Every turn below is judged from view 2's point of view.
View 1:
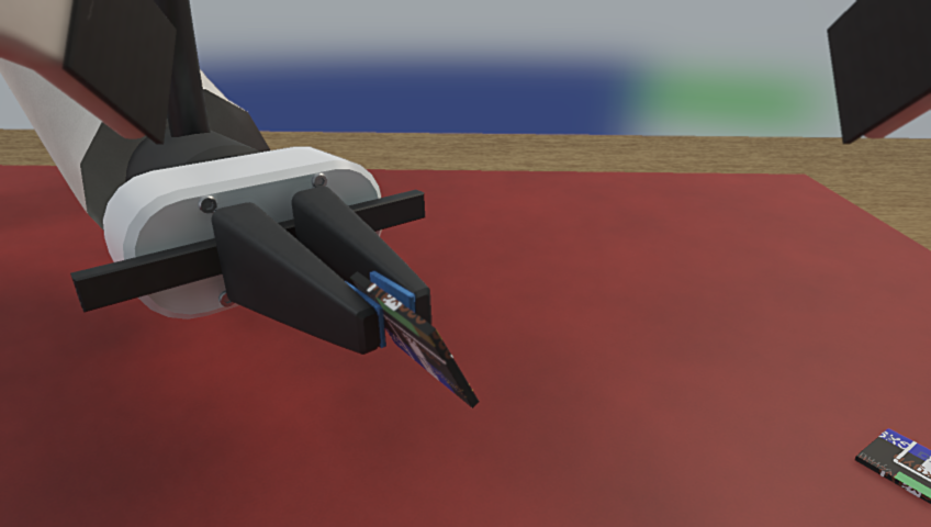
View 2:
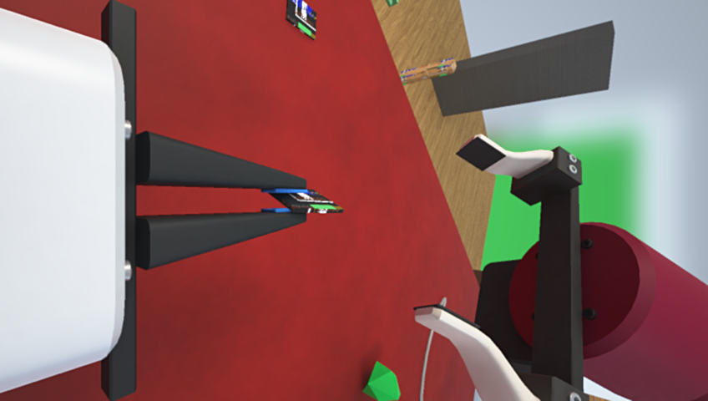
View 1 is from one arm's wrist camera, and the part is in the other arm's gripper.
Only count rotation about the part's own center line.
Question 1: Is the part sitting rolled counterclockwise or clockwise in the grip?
clockwise

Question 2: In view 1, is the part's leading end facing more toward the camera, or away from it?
toward

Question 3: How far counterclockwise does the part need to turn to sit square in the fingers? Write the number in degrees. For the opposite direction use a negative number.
+25.4
